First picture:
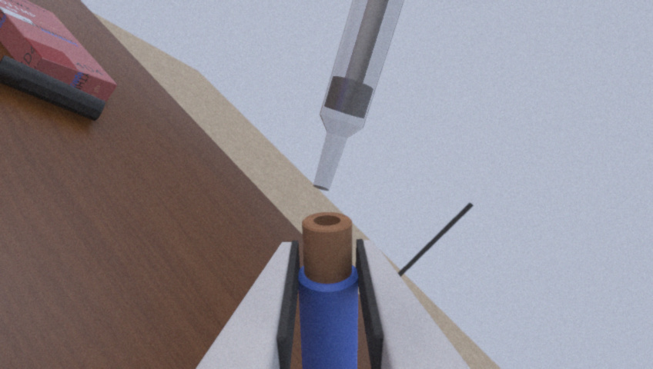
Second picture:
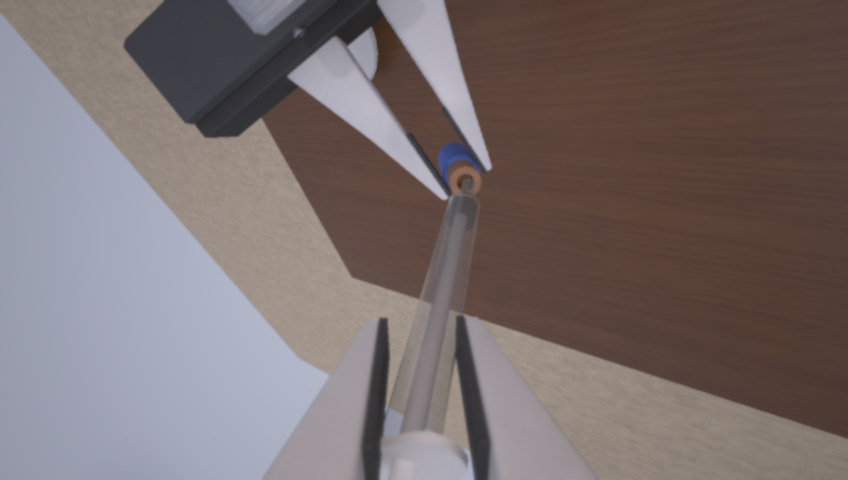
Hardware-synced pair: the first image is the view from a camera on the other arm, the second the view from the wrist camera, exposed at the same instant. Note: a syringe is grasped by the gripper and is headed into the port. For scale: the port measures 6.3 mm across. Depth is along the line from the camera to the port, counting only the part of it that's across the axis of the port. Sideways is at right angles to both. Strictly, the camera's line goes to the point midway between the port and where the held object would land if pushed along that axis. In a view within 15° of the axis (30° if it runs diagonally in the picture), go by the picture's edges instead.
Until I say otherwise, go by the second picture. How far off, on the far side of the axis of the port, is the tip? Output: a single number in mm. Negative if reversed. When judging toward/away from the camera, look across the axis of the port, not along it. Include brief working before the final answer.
The second picture: tip at x=469, y=183, port at x=465, y=182
The first picture: tip at x=321, y=187, port at x=327, y=220
Let g be the gap along the axis, d the offset away from the second picture's camera, and s the offset to the right in the second picture
s ≈ 1.0 mm
In the second picture it looks 0.6 mm out along the axis: 0.28 g + 0.96 d - 0.01 s = 0.6
In the first picture it looks 7.0 mm out along the axis: 0.93 g + 0.37 d + 0.04 s = 7.0
Solving: g = 8.2 mm, d = -1.8 mm
=> -1.8
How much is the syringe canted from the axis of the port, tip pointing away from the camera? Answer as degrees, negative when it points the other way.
-5
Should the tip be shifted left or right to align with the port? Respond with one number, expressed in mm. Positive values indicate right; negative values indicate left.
-1.0
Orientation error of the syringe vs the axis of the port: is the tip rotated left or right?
Right
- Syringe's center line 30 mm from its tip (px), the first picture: x=364, y=46
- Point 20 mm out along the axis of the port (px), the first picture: x=325, y=132
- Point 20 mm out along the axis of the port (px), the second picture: x=473, y=198
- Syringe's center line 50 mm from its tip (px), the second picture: x=446, y=281
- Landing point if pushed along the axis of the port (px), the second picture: x=465, y=177
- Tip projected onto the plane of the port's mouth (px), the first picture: x=321, y=222
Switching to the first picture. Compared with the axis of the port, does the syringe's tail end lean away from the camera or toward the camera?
Away
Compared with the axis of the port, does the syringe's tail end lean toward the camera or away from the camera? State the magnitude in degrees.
Away, 3°
